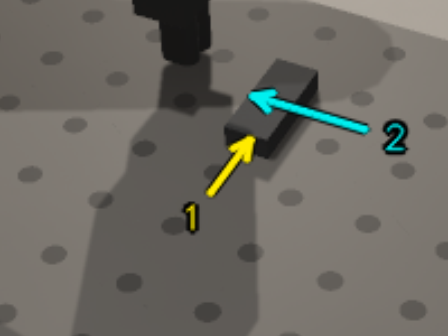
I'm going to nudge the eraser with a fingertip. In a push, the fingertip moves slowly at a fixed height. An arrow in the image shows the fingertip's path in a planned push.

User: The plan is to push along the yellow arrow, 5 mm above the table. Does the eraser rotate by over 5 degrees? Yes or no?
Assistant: No
